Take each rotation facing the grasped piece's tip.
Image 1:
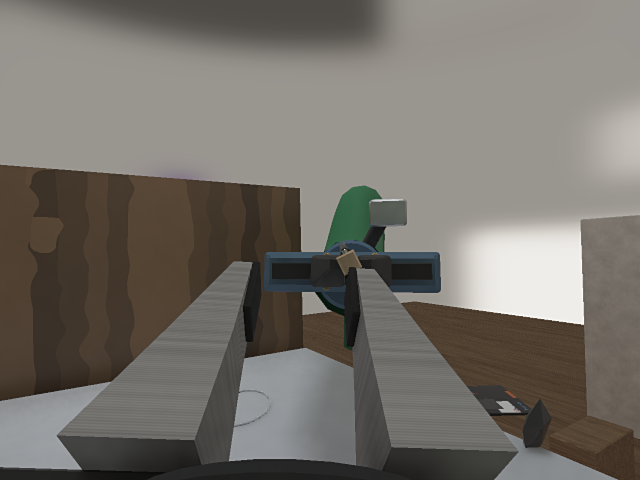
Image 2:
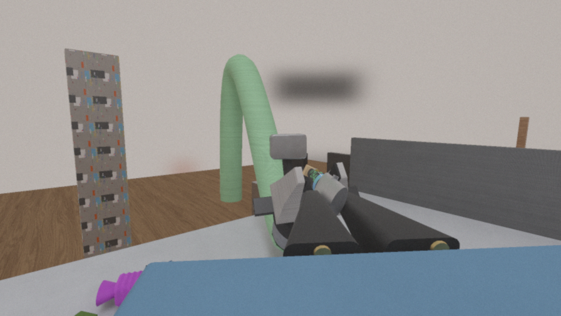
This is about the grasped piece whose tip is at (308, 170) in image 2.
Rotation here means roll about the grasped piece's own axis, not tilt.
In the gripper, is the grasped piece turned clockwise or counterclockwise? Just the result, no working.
Counterclockwise
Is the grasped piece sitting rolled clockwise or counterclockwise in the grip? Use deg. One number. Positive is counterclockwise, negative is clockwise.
26
